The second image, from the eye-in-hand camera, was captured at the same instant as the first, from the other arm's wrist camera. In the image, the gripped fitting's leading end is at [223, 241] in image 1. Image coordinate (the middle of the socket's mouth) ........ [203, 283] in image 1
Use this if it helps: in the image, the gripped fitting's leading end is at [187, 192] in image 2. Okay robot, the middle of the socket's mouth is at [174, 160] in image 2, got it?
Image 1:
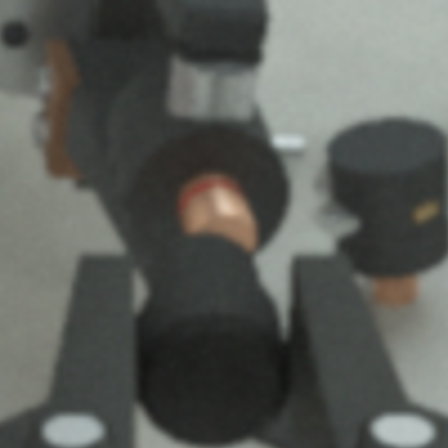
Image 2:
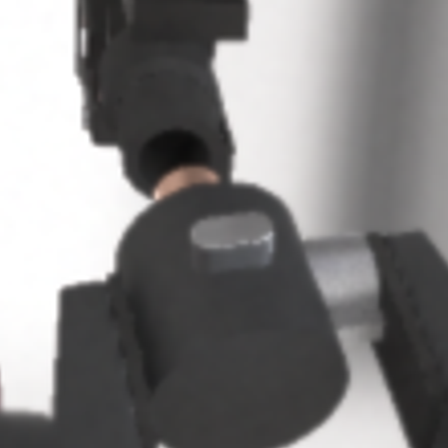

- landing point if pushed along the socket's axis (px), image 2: [176, 140]
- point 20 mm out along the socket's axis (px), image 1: [196, 212]
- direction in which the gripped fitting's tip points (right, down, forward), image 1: [0.13, 0.57, -0.81]
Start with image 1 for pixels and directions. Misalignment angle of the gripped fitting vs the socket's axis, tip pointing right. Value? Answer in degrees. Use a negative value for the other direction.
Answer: 6.6
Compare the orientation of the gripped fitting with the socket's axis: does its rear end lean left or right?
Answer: left
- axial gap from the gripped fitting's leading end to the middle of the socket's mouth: 11.1 mm
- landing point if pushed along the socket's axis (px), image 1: [228, 282]
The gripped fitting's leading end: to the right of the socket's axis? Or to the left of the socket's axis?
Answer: right
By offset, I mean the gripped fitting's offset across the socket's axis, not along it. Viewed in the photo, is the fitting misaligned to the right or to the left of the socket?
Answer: Right
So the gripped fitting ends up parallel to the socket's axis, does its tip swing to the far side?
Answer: no
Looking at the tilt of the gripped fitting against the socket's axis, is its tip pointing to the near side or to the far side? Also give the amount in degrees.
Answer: far side, 7.1°
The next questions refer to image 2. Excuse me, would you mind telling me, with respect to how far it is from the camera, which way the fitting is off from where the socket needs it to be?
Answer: Too near the camera
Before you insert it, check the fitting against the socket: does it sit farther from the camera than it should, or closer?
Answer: Closer
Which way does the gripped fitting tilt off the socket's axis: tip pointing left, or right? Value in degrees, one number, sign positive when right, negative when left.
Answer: -4.1
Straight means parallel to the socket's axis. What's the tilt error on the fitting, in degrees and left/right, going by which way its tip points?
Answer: 4.1° left
